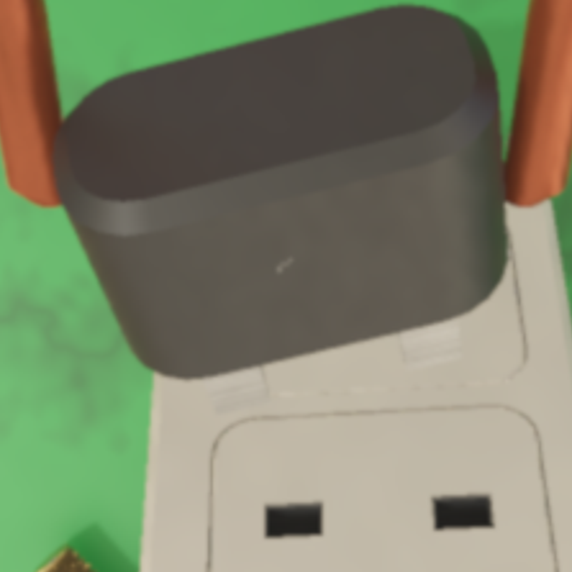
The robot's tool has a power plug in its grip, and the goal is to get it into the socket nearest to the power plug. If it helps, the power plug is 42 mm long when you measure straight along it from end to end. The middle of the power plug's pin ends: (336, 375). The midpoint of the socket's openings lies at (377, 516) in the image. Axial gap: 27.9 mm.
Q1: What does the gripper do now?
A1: Tilt the power plug's tail end 6° right and 6° farther from the camera, pivoting on its leading end. Roll it 8° clockwise, as seen from its tail end. Move the power plug 4.0 mm right. Then guide it straight in.
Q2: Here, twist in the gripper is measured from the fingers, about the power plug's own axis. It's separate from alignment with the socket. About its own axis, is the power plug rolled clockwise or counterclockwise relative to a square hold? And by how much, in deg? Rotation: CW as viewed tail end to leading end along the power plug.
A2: Counterclockwise, 9°
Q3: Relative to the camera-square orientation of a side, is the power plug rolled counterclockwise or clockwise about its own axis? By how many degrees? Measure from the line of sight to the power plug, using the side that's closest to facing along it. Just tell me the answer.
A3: Clockwise, 1°
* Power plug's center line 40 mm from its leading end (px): (270, 117)
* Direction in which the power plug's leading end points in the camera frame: [0.18, 0.48, 0.86]
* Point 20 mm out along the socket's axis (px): (373, 419)
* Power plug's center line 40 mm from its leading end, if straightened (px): (313, 81)
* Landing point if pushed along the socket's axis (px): (347, 516)
